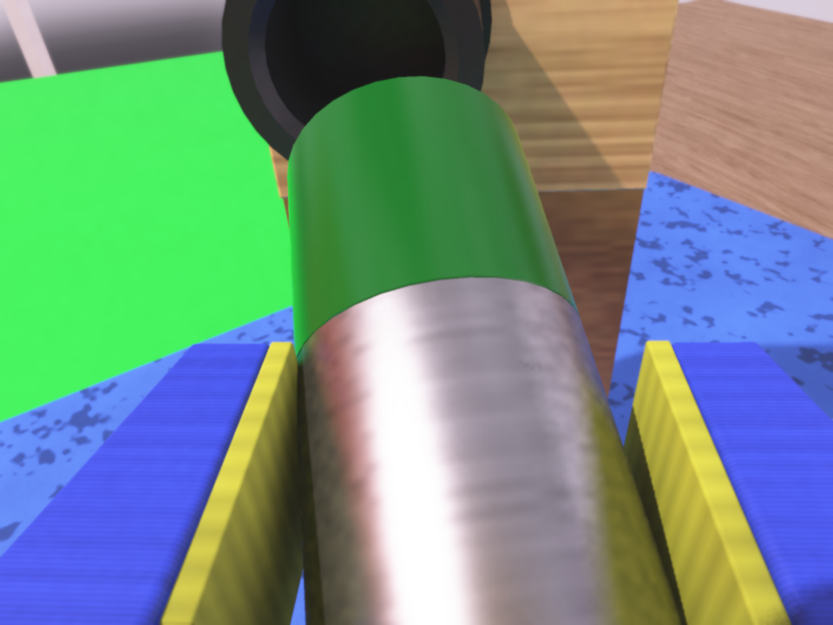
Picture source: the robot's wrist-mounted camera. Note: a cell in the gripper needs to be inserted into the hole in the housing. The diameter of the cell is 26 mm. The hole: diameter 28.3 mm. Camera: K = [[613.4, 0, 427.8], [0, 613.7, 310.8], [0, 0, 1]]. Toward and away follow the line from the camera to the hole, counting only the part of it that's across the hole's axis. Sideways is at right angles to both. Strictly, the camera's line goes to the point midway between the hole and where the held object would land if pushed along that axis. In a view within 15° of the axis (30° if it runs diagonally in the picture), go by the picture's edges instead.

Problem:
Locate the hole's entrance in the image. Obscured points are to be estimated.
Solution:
[353, 63]

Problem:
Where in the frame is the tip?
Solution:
[406, 174]

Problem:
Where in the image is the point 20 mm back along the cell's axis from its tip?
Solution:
[433, 325]

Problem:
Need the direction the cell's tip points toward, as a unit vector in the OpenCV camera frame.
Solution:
[-0.15, -0.83, 0.53]

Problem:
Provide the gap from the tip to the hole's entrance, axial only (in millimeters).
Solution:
33.6 mm

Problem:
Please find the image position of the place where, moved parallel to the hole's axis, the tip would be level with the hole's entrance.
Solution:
[422, 84]

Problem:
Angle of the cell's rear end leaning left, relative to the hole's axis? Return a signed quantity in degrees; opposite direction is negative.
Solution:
-18

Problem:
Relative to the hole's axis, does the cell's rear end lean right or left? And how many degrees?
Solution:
Right, 18 degrees

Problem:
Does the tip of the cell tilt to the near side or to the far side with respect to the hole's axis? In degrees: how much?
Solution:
Near side, 16 degrees

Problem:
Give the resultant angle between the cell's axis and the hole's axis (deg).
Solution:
24 degrees
